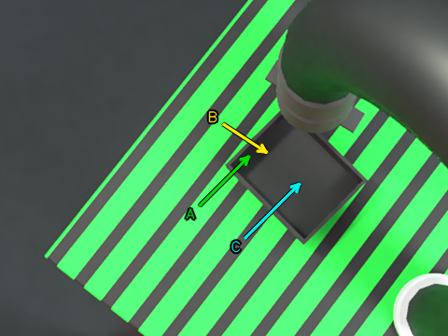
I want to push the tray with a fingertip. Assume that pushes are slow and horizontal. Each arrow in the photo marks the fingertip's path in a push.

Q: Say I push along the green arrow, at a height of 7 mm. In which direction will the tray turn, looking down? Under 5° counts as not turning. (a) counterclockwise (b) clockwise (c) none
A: b
